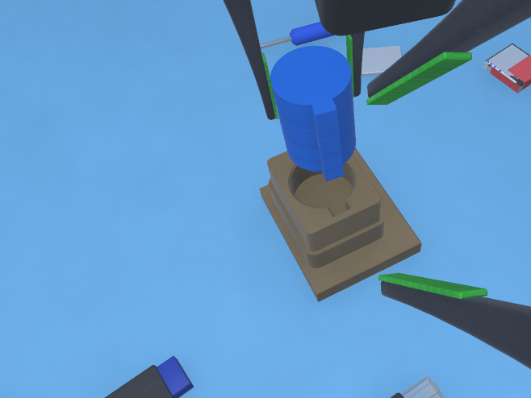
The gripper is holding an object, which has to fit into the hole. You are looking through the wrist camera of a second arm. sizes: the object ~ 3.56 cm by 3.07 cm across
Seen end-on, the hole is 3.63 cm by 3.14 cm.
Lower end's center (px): [321, 143]
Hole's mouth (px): [322, 179]
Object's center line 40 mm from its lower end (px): [310, 76]
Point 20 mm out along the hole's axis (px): [319, 153]
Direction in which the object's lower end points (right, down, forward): [0.09, 0.50, 0.86]
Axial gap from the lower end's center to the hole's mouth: 26.0 mm
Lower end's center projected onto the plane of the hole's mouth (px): [325, 177]
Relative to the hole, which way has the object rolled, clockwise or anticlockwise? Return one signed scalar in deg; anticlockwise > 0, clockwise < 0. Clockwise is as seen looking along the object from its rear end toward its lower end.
-10
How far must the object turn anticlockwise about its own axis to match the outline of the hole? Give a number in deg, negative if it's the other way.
10
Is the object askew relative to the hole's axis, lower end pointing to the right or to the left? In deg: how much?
Right, 1°
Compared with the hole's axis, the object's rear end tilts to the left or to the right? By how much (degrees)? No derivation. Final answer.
Left, 1°
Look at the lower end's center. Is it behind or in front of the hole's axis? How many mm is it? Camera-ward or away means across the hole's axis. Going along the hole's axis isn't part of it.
Behind, 0.6 mm
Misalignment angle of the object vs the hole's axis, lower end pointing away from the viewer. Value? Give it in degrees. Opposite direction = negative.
0
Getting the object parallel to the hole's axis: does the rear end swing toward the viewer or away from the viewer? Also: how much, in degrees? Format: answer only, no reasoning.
0°
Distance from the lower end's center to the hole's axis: 1.5 mm
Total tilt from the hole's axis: 1°
